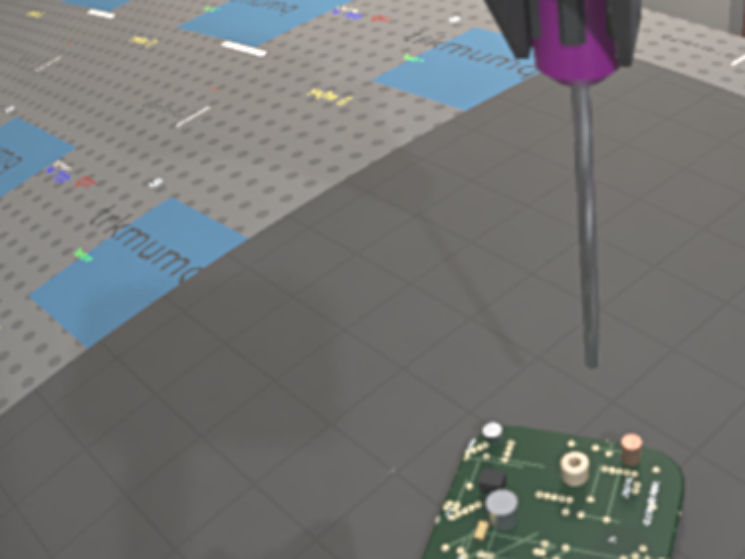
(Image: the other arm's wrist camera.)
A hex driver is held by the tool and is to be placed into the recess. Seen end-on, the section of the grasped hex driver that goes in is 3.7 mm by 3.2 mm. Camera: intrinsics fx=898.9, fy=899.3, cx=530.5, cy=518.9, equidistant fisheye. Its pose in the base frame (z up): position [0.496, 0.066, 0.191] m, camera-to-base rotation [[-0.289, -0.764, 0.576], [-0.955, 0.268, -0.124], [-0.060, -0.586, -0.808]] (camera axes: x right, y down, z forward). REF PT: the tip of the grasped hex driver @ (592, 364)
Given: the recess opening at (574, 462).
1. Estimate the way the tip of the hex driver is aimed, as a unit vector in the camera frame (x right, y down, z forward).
[0.08, 0.57, 0.82]
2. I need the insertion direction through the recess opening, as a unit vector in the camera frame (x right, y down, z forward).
[0.06, 0.59, 0.81]
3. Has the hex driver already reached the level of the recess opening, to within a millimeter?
No
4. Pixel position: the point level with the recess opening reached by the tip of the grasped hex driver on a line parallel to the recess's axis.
(593, 460)
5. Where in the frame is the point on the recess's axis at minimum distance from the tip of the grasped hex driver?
(571, 366)
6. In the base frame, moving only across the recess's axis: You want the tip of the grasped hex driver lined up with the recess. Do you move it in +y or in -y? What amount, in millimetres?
5 mm +y
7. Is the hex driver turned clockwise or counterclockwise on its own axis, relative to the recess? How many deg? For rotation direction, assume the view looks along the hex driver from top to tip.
Can't tell exactly from this view: probably between 11° clockwise and 32° counterclockwise. A closer look or another angle would help.
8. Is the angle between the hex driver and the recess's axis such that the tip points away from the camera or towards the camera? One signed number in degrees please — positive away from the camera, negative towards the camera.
1
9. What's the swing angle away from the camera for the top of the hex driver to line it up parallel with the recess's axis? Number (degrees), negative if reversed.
1
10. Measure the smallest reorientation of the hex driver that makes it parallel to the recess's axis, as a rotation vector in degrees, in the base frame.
[1, 1, 0]
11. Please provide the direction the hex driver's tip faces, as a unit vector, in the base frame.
[0.02, -0.02, -1.00]
